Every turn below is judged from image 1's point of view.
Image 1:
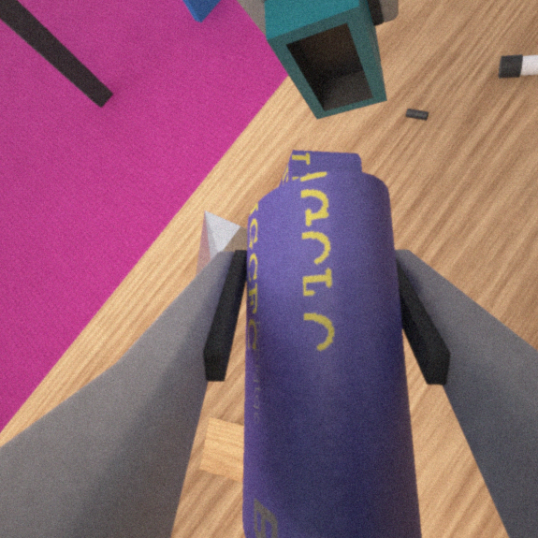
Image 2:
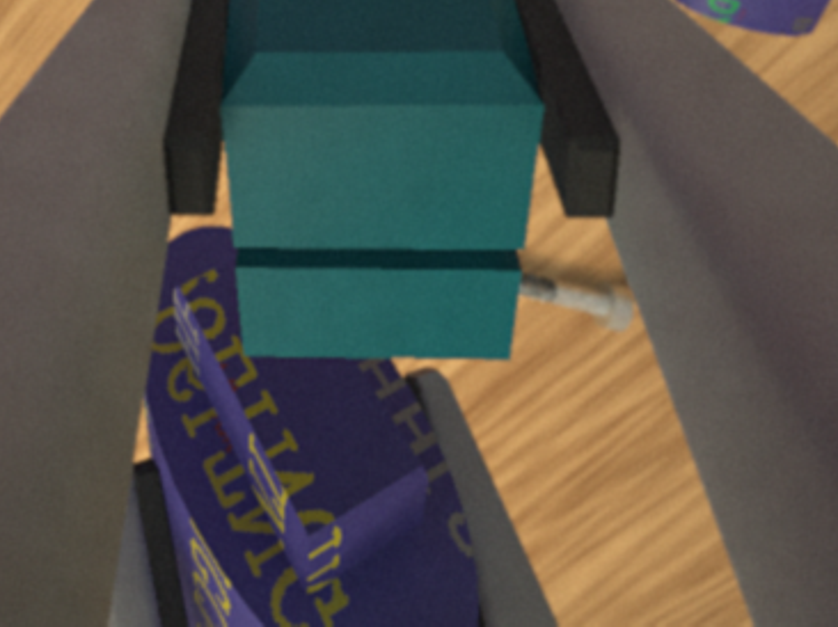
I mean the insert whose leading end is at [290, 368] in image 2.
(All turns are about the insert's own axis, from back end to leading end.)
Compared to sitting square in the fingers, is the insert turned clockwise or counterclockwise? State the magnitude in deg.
Clockwise, 10°
